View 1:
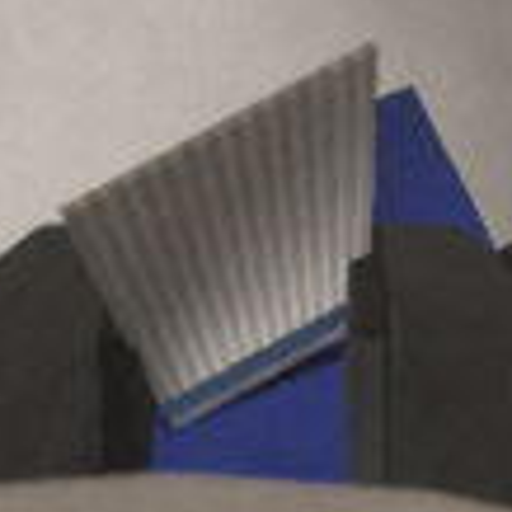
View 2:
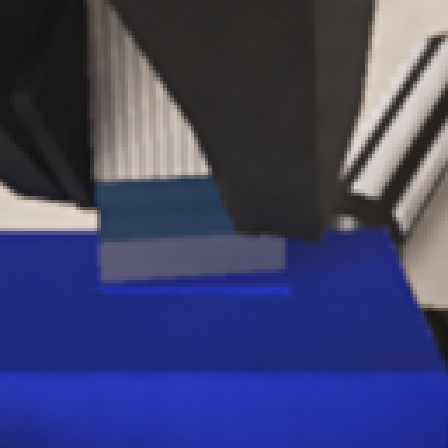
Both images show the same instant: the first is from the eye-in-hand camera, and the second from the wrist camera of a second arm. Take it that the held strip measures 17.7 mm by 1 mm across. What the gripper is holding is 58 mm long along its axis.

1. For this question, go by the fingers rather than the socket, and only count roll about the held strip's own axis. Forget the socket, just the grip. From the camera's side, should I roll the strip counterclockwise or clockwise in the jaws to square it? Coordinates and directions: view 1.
clockwise
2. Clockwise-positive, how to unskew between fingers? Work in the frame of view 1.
+29°
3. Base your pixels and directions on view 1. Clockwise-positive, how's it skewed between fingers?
-29°
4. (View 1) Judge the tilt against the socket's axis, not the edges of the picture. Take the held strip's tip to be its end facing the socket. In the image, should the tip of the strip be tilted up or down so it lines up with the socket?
down
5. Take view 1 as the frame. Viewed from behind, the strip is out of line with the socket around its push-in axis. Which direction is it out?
Counterclockwise
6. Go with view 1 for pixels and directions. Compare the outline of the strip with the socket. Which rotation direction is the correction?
Clockwise
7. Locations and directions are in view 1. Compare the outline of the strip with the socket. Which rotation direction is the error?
Counterclockwise
